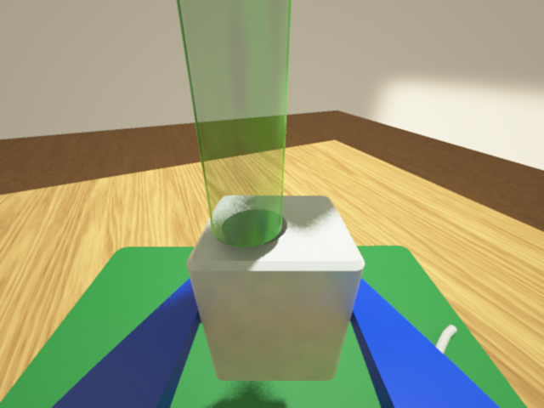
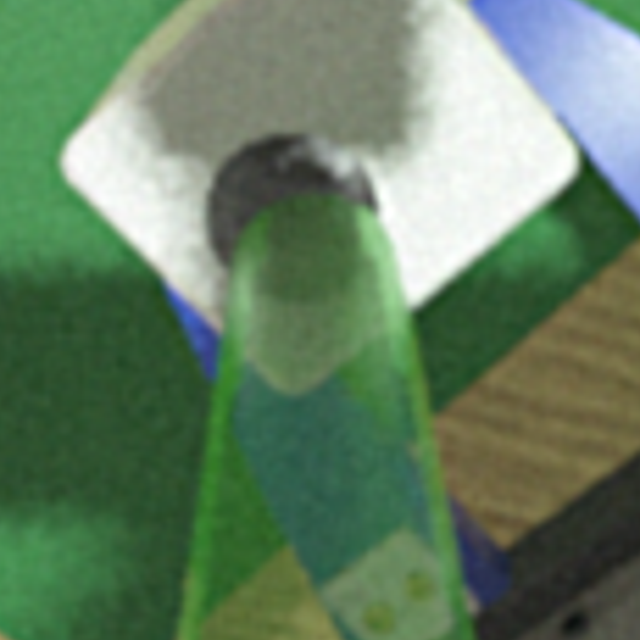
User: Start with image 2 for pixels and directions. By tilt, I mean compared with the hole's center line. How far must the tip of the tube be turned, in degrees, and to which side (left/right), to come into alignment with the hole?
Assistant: 2 degrees, right
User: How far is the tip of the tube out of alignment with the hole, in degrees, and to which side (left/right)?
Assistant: 2 degrees, left
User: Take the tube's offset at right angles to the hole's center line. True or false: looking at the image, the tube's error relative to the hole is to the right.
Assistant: True
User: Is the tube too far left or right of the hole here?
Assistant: right
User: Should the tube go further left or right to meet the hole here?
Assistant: left
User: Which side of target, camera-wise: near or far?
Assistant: Far.
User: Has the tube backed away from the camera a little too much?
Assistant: Yes
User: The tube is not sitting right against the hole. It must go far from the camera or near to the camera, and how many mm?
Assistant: Near to the camera, by 5.1 mm.
